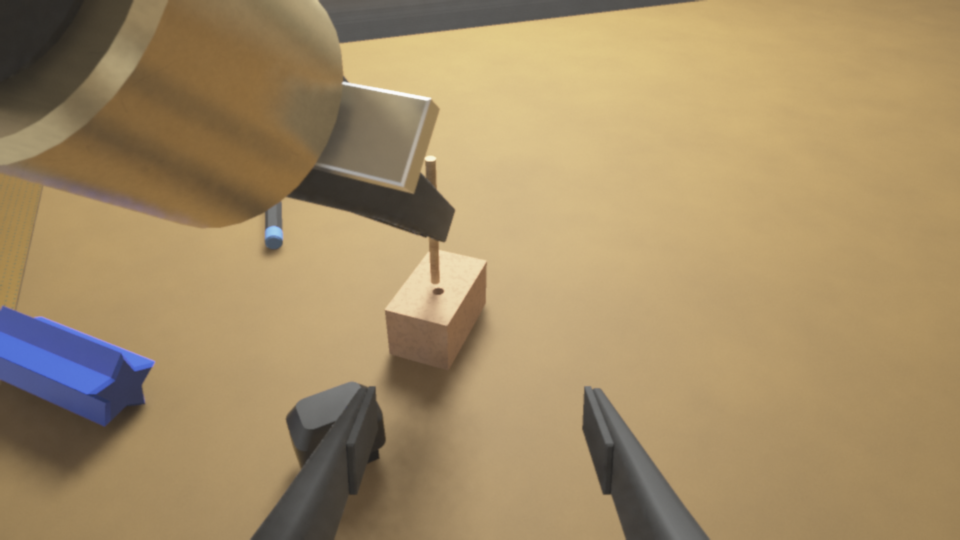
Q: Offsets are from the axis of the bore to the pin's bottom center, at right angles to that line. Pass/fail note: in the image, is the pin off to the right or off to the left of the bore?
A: Off to the left

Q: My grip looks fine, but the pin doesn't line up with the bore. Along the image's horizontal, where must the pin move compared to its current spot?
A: To the right of it.

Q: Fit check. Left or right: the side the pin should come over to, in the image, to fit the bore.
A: Right

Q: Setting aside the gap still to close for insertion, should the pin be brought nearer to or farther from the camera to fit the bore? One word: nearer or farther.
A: nearer
